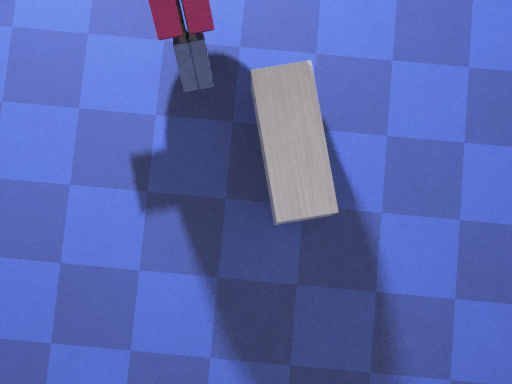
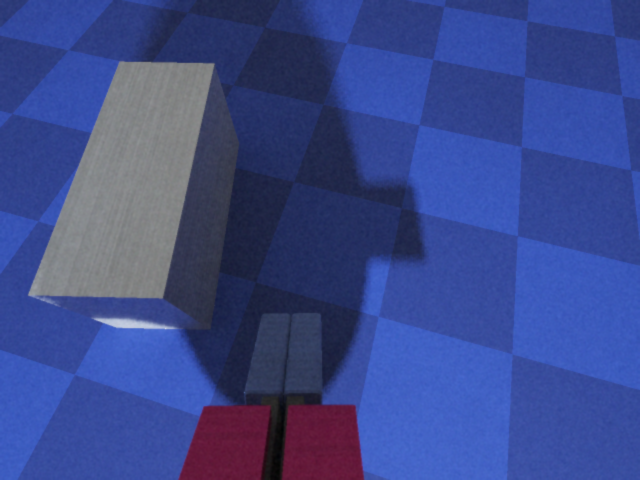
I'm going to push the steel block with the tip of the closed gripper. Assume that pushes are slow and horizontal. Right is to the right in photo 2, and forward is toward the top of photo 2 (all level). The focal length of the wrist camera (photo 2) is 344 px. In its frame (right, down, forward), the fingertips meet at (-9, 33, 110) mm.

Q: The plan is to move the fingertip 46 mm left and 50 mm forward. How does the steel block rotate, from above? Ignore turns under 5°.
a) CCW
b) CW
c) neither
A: b

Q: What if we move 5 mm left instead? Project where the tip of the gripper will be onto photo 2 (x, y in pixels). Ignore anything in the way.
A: (277, 341)
